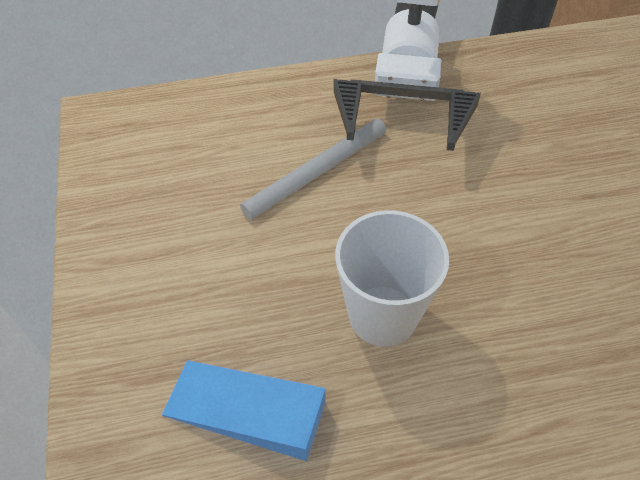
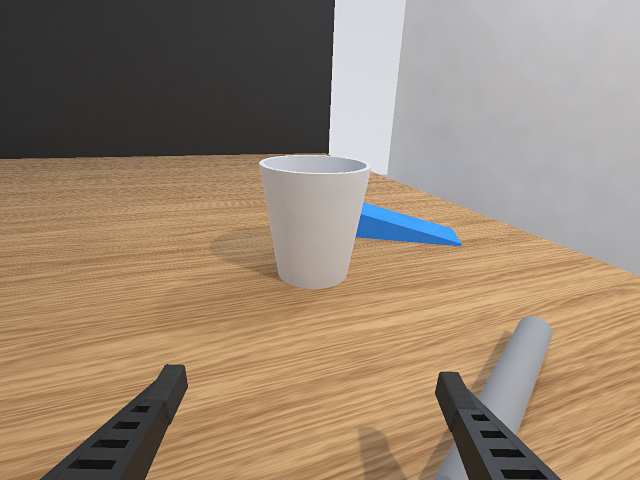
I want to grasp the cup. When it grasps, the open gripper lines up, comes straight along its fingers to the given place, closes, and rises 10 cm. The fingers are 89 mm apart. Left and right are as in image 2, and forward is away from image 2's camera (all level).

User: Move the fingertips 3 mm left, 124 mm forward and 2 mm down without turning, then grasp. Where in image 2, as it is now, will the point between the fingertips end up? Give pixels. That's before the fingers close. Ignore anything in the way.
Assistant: (311, 246)

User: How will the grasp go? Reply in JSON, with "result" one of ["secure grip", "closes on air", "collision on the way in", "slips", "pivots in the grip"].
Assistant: {"result": "closes on air"}
